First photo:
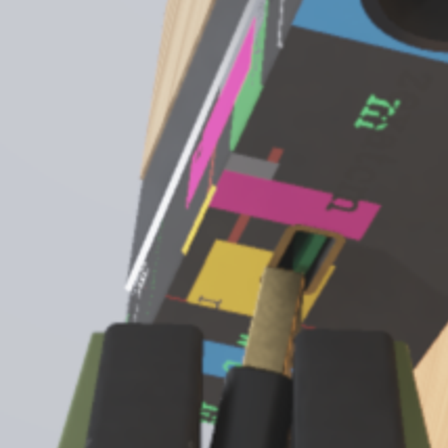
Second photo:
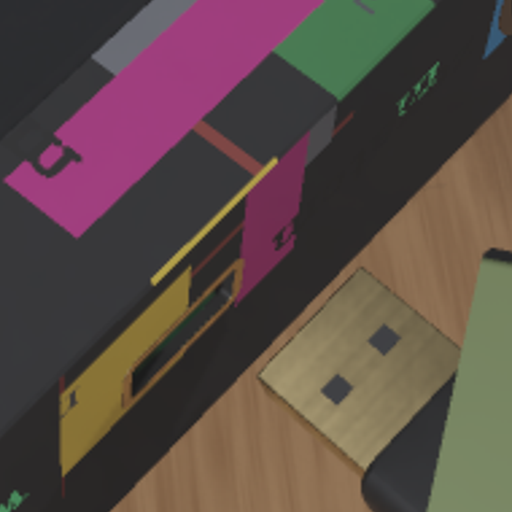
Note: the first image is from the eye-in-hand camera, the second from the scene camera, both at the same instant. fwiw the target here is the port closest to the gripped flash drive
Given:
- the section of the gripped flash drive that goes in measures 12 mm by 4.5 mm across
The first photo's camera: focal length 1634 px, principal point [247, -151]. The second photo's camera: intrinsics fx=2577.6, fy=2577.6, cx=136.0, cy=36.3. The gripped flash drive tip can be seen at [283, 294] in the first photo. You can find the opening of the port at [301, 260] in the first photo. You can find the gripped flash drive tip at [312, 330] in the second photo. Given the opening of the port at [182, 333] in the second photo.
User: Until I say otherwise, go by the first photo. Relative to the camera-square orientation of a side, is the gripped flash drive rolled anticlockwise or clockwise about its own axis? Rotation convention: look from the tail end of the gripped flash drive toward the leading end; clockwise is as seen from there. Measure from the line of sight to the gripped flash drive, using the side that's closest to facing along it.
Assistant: Anticlockwise
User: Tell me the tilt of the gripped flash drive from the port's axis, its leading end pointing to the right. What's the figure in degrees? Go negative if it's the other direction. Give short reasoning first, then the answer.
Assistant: Leading end at [283, 294]
10 mm back along its center line: [265, 378]
If it were straight, that would be at [277, 377]
The difference has a component of 12.1 px to the left
At about 9.32 px/mm, that's 12.1 / 9.32 = 1.3 mm
Its tail end leans asin(1.3 / 10) = 7° that way, so its leading end points to the right
Answer: 7
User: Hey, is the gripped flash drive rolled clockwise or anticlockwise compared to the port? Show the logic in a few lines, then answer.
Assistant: Across its leading end, its midline runs from [264, 290] to [303, 298]
Matched to the port, that would run from [264, 288] to [302, 300]
So it's rolled about 15° anticlockwise
Answer: Anticlockwise
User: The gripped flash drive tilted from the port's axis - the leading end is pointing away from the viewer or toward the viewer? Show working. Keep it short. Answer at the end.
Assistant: If it were straight, the gripped flash drive would be seen about 59° from end-on
It's seen about 64° from end-on
Its tail end leans 64 - 59 = 5° away from the viewer, so its leading end points toward the viewer
Answer: Toward
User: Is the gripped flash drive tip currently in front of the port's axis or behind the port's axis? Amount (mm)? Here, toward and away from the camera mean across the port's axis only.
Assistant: 6.2 mm in front
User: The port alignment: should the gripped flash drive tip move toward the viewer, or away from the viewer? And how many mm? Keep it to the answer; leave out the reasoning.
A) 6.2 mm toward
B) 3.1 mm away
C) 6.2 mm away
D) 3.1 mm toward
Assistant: C
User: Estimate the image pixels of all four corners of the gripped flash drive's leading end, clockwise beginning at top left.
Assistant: [264, 264], [305, 272], [302, 322], [263, 314]
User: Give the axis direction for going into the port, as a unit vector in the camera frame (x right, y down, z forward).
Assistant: [0.08, -0.69, 0.72]
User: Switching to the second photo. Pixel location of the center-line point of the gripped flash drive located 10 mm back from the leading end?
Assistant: [406, 409]
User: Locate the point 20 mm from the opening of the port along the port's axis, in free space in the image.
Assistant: [381, 489]
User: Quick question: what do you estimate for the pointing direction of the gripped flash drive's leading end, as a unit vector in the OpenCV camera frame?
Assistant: [-0.68, -0.55, 0.49]
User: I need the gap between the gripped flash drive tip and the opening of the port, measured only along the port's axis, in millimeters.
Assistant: 8.4
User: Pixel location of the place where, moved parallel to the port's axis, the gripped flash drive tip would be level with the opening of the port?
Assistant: [230, 266]
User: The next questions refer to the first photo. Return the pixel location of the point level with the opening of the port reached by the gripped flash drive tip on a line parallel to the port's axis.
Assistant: [288, 229]
